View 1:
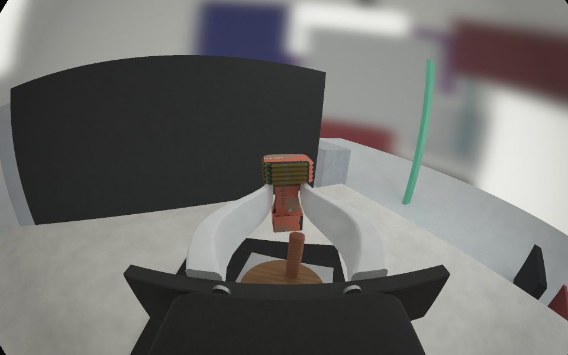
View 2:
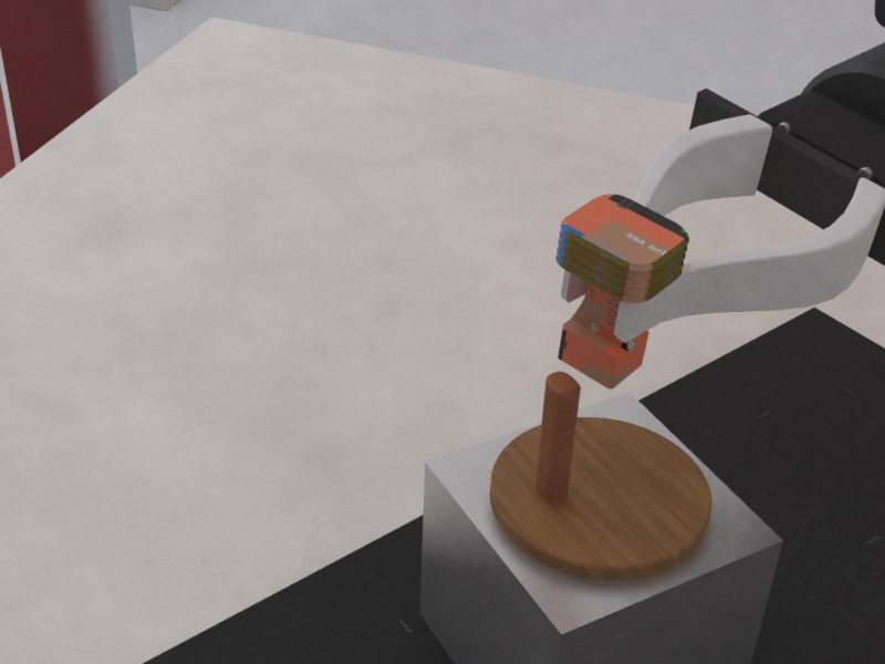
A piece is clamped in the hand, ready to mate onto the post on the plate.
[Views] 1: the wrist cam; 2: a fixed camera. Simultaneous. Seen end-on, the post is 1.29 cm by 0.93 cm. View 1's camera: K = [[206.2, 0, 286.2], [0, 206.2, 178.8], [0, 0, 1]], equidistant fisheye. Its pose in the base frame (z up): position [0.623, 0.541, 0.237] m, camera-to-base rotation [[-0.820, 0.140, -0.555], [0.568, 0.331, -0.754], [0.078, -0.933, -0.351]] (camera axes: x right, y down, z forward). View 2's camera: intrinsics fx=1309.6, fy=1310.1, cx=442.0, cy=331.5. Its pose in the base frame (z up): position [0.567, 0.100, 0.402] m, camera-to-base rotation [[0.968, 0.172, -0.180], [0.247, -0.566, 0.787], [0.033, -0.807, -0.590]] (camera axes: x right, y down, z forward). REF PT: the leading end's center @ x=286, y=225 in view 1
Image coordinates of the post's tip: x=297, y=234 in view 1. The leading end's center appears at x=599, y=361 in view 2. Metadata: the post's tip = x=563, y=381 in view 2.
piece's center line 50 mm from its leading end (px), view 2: x=624, y=234
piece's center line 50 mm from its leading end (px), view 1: x=286, y=161
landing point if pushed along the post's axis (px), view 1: x=285, y=237
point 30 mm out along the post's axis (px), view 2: x=572, y=305
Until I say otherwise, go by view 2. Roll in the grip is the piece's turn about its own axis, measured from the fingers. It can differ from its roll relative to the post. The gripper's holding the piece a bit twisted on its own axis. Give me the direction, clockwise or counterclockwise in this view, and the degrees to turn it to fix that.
Clockwise, 8°
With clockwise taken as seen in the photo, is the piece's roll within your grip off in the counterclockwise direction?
Yes
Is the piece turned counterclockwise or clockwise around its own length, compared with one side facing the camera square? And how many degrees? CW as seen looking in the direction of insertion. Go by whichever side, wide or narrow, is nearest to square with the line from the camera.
clockwise, 29°
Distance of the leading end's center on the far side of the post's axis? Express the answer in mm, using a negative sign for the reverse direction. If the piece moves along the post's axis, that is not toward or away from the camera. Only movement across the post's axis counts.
-2.4
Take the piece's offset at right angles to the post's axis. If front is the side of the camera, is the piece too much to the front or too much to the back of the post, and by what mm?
Too much to the front, 2.4 mm.
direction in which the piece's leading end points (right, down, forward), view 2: [-0.07, 0.76, 0.65]
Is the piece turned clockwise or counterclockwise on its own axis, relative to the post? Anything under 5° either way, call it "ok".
counterclockwise
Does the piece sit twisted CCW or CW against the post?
It sits twisted 20° CCW.
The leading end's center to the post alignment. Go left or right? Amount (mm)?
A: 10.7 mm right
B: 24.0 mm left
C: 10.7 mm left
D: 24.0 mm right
C
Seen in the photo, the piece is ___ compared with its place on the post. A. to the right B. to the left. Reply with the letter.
A
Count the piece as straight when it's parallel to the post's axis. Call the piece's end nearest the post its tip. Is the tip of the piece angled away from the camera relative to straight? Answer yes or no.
yes
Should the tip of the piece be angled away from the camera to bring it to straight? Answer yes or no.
no
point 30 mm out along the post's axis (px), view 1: x=301, y=202
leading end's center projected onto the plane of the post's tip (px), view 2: x=596, y=389
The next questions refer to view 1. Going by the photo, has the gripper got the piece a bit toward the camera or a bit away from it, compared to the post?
A bit toward the camera, 5.9 mm.
